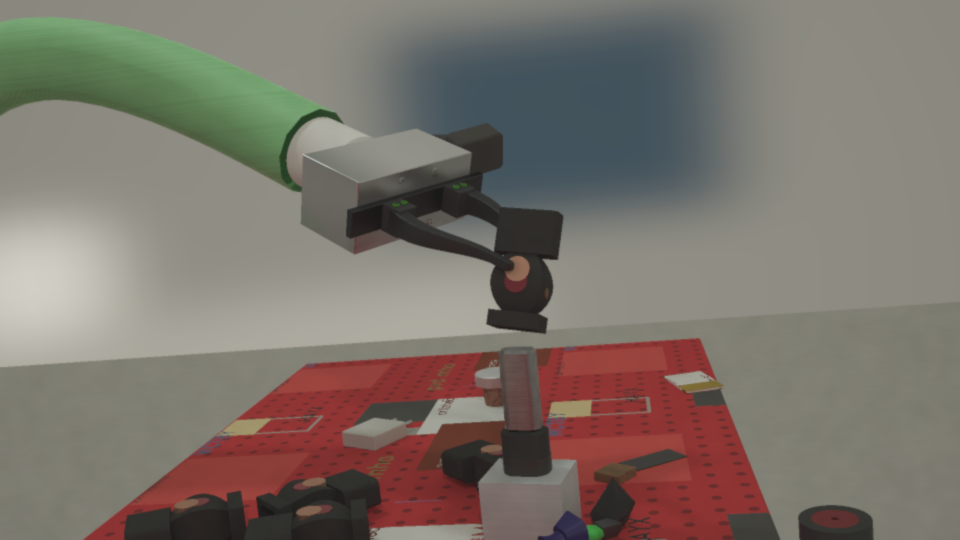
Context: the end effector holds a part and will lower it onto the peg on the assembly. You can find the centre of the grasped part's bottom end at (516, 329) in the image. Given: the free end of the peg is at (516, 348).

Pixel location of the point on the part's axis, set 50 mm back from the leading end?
(525, 256)
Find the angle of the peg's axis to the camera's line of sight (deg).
77 degrees
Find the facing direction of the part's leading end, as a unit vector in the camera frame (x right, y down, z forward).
[-0.13, 0.98, -0.13]
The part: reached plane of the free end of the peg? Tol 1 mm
no
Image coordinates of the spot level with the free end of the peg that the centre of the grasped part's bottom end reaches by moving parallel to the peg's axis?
(517, 347)
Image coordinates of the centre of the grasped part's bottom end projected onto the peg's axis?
(515, 330)
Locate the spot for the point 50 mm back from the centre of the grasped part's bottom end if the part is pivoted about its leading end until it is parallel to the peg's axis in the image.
(509, 255)
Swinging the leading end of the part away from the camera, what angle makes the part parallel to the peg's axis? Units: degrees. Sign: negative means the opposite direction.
16
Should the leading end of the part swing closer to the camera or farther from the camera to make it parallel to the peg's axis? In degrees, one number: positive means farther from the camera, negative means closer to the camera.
16
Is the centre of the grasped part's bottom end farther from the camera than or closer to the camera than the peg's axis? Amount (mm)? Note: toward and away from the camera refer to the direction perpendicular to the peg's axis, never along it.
Hard to tell from this view: probably between 1 mm closer and 12 mm farther. I'd look again from closer, or from another side.
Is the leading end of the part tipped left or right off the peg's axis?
left
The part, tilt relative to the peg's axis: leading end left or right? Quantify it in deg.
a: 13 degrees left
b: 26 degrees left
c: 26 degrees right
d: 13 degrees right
a
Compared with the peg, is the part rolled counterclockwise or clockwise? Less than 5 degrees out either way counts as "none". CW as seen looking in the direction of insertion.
none
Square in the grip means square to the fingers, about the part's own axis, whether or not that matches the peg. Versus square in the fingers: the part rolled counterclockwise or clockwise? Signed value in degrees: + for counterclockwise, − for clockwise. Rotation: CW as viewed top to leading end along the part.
25
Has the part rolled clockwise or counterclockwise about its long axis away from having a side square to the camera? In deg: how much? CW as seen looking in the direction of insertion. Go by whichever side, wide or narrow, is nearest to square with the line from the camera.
clockwise, 17 degrees
